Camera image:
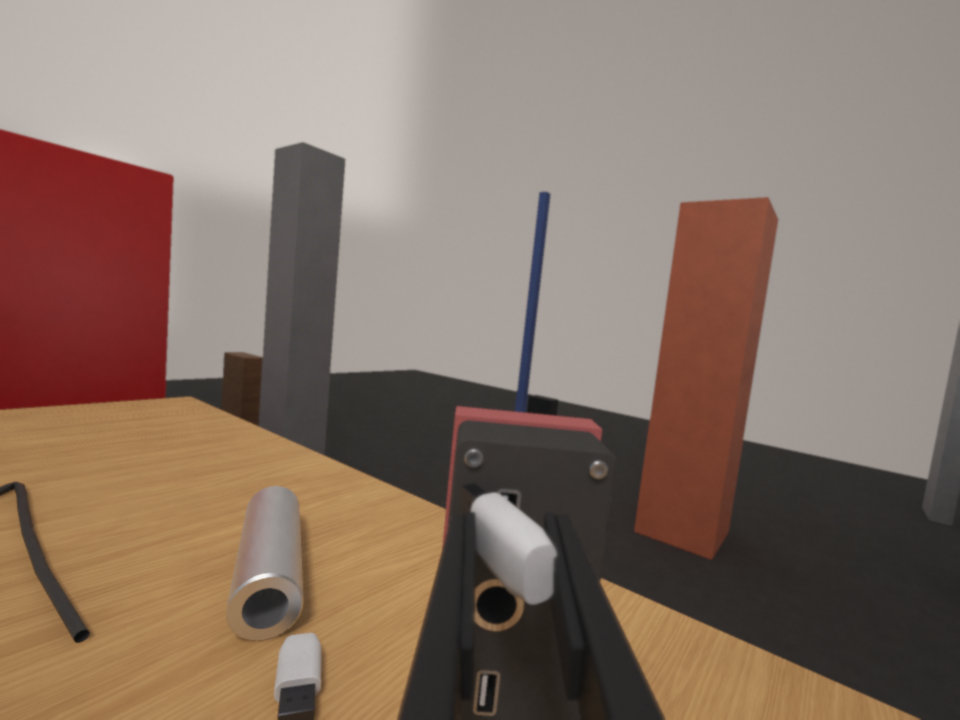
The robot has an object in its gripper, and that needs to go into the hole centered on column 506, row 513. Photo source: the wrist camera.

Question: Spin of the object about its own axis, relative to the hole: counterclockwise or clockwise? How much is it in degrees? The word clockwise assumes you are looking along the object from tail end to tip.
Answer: Counterclockwise, 6 degrees
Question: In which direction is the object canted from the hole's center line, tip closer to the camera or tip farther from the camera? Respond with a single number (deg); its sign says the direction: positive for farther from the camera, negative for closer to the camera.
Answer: -5
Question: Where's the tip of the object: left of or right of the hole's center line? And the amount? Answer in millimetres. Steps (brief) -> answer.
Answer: Tip at (468, 504), hole at (506, 513)
Gap along the axis ≈ 1.2 mm
Pushed straight in, it lands at (468, 502)
Its miss has a component of 37.5 px left
Scale that way ≈ 3.47 px/mm
Offset = 37.5 / 3.47 = 10.8 mm
Answer: Left, 10.8 mm
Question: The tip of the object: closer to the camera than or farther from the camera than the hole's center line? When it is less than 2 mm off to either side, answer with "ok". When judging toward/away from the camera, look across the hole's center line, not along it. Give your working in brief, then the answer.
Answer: Tip at (468, 504), hole at (506, 513)
Gap along the axis ≈ 1.2 mm
Pushed straight in, it lands at (468, 502)
Its miss has a component of 14.6 px closer to the camera
Scale that way ≈ 3.35 px/mm
Offset = 14.6 / 3.35 = 4.4 mm
Answer: Closer
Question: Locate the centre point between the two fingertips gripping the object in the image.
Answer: (509, 533)
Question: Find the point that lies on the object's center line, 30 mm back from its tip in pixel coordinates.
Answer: (522, 556)
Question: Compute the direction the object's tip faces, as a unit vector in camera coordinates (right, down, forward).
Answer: [-0.44, -0.13, 0.89]
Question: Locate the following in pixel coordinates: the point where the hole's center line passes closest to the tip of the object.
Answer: (507, 515)
